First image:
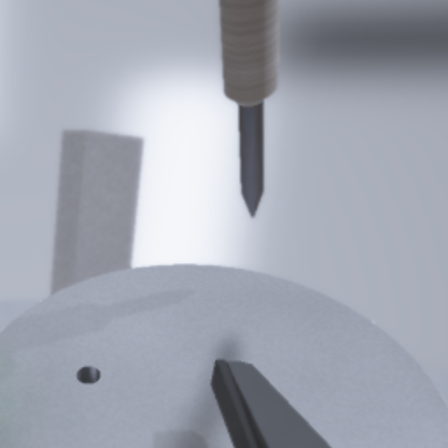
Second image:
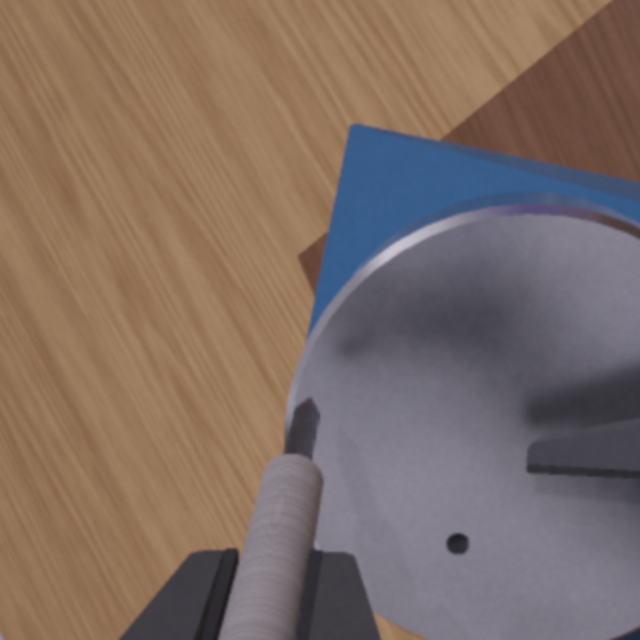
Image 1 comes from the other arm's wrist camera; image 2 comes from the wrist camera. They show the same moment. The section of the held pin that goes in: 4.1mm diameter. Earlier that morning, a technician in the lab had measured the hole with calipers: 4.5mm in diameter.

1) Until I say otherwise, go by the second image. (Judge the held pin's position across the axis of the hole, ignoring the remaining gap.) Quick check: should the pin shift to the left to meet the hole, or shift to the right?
It should shift to the right.

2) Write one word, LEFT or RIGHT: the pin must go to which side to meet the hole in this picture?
RIGHT

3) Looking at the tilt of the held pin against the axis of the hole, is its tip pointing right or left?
left

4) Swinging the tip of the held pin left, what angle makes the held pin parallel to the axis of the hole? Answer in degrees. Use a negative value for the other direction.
-6

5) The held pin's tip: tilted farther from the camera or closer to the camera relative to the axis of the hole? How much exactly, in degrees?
closer, 8°

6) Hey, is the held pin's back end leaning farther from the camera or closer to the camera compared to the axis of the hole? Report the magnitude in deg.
farther, 8°

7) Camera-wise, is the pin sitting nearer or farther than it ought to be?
nearer
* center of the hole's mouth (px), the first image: [88, 375]
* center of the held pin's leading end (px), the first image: [252, 217]
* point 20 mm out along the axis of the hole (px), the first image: [84, 292]
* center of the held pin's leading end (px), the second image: [310, 398]
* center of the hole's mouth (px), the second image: [458, 543]
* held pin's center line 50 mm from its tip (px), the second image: [272, 580]
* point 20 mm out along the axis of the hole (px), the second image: [455, 593]
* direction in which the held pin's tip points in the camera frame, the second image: [0.01, -0.55, 0.83]
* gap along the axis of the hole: 15.4 mm
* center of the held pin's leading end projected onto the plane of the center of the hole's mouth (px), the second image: [324, 374]
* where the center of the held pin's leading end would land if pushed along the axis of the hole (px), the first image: [242, 280]

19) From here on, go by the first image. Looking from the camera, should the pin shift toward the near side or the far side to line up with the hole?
Near side
